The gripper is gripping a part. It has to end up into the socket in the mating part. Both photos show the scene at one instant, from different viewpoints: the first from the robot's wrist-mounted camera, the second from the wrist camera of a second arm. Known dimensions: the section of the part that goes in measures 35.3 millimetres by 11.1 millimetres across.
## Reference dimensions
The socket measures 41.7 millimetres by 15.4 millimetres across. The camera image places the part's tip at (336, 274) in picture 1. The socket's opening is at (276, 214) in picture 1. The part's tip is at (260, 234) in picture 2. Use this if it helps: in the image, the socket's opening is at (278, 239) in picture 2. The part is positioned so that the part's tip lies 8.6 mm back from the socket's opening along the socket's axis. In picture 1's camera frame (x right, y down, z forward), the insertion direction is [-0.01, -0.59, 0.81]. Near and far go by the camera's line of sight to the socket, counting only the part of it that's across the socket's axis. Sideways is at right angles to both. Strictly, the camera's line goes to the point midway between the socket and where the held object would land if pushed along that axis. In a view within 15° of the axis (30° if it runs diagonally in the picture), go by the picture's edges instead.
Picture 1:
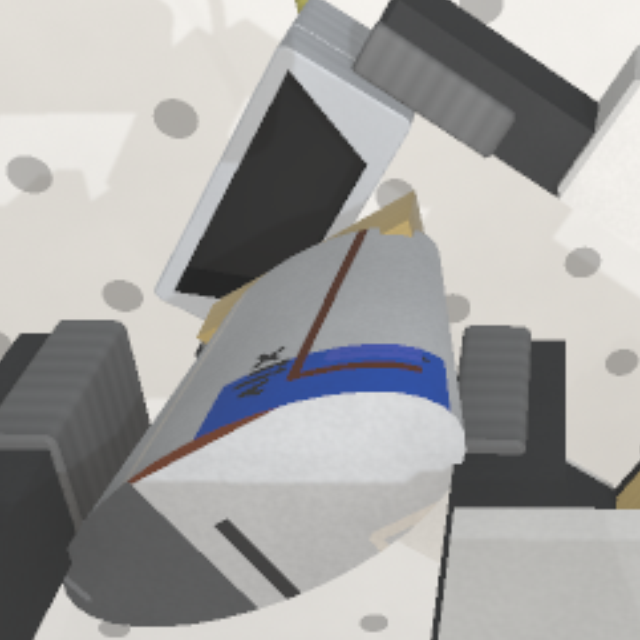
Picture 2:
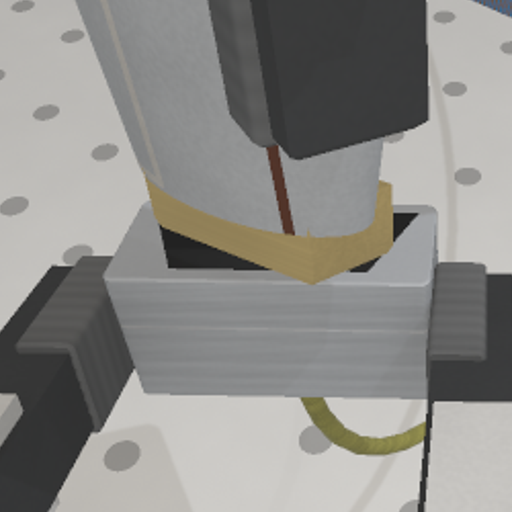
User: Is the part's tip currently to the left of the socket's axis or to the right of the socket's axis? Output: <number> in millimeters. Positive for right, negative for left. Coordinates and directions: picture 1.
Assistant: 11

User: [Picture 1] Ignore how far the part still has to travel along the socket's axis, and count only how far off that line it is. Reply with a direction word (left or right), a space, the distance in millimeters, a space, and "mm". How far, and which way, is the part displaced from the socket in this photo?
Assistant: right 11 mm

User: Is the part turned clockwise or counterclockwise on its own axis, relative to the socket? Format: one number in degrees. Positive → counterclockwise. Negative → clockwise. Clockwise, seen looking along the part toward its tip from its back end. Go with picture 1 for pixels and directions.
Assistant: -27

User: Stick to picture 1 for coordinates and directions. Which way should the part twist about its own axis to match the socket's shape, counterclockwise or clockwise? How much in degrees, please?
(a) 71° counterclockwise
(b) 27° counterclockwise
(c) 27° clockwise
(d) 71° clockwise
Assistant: b

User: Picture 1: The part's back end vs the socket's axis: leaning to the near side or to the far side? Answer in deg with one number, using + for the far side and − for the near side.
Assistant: -2

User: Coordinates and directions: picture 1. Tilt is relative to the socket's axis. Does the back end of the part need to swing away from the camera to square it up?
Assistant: Yes

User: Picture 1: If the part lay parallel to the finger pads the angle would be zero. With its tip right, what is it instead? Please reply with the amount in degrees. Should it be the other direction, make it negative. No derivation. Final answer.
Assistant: -1

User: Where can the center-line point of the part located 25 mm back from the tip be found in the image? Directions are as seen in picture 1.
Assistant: (305, 368)

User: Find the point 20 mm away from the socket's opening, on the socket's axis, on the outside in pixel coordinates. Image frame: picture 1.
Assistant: (243, 281)

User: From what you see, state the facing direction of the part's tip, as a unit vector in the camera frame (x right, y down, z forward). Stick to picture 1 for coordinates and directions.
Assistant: [-0.03, -0.56, 0.82]

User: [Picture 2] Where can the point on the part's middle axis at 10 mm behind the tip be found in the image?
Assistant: (250, 170)

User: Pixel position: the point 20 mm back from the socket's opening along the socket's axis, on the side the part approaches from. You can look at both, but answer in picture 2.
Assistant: (256, 118)

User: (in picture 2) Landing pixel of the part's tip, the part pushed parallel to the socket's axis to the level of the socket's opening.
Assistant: (269, 285)

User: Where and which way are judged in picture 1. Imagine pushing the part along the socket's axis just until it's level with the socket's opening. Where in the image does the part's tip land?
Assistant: (346, 246)

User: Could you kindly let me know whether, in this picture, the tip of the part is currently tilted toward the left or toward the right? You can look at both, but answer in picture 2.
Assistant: The tip is tilted toward the left.

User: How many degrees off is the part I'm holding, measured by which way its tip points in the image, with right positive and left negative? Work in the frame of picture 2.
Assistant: -2°

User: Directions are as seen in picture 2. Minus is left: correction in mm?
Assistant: 2 mm

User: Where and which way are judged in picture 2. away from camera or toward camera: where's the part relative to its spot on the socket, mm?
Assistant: toward camera, 11 mm

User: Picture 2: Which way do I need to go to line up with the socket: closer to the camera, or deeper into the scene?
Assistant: Deeper into the scene.
